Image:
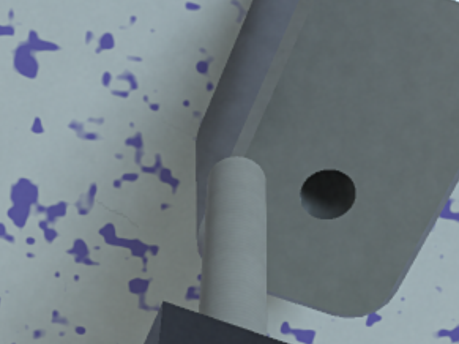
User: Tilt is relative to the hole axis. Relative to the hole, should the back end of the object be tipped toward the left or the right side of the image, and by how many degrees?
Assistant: Toward the right side, 3 degrees
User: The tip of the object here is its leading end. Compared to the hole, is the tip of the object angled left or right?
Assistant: Right.
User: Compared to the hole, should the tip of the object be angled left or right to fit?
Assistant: Left.
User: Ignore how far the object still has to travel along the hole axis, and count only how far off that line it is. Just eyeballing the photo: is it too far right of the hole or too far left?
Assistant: It's too far left.
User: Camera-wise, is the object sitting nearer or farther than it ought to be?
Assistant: nearer
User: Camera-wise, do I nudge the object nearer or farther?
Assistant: farther
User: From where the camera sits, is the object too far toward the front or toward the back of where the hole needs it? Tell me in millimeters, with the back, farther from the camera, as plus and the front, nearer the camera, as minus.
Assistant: -7.2 mm
